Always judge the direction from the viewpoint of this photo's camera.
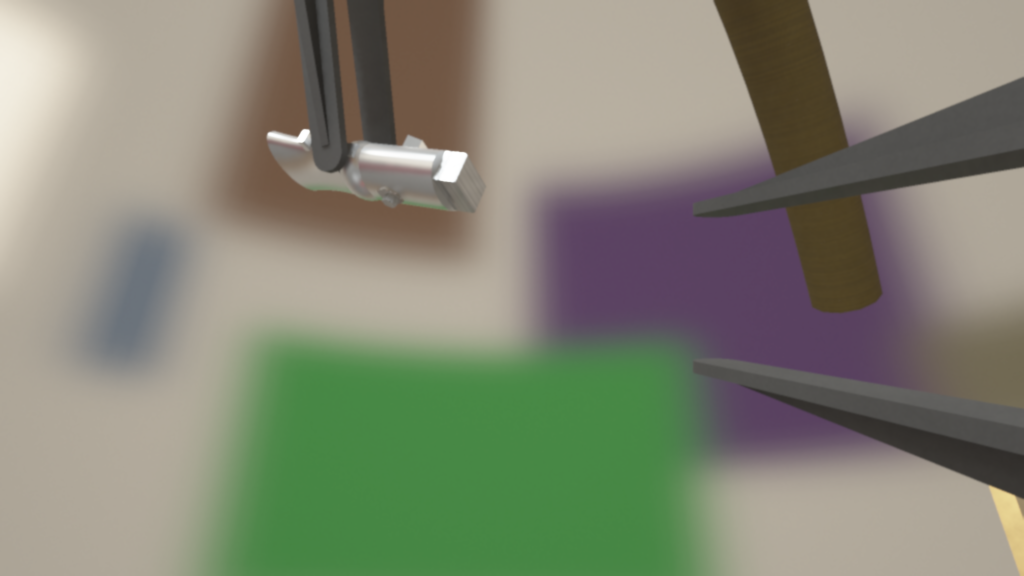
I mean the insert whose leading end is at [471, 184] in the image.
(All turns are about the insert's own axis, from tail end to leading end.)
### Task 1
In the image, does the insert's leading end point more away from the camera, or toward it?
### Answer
Toward
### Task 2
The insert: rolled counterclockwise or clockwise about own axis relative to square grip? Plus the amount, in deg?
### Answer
27 deg clockwise
